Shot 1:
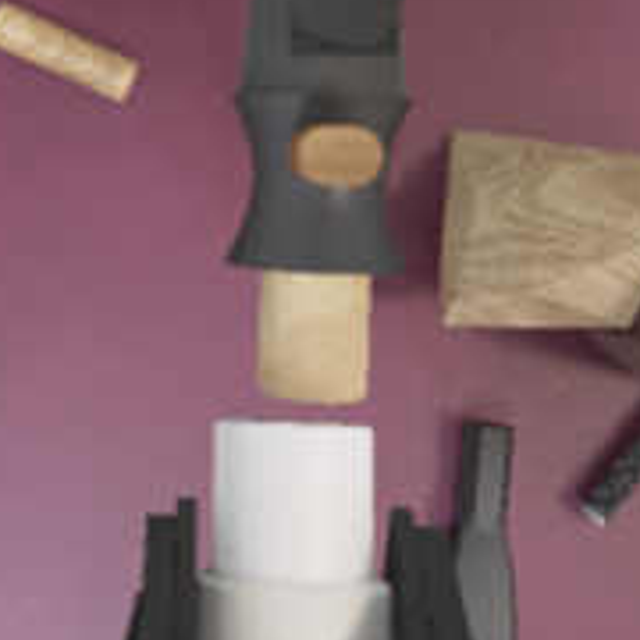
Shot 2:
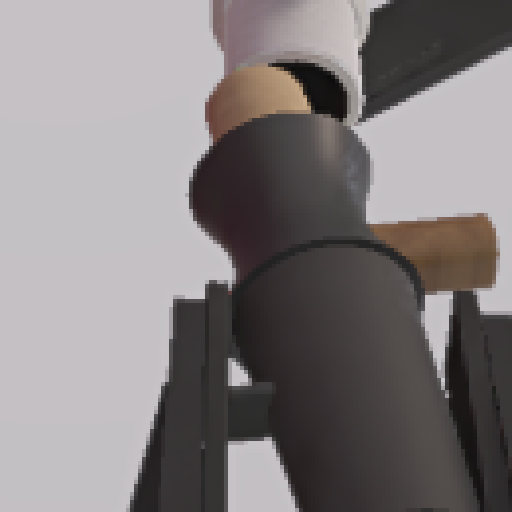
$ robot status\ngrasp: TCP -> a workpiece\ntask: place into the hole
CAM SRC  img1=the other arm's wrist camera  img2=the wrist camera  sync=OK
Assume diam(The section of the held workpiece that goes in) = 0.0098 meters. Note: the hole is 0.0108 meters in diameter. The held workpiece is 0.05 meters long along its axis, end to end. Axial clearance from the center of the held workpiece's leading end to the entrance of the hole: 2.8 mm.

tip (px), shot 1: (311, 392)
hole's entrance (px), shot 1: (292, 423)
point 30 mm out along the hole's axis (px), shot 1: (292, 93)
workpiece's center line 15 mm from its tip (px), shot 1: (316, 228)
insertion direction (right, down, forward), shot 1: [-0.04, 0.97, -0.22]
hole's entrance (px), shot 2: (293, 103)
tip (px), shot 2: (253, 104)
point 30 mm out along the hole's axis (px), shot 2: (304, 339)
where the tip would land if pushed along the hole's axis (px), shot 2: (253, 85)
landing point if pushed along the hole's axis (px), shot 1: (311, 424)
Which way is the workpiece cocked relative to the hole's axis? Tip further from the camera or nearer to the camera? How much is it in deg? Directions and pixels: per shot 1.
11 degrees further
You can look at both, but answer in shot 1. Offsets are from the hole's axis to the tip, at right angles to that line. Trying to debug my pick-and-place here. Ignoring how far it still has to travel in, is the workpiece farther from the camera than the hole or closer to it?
Farther
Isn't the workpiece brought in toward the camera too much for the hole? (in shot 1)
No
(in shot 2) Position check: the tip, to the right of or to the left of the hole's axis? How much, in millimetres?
4 mm left
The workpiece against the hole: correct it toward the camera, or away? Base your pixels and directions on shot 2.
away
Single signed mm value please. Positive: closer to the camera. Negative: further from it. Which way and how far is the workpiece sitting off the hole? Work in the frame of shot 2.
2
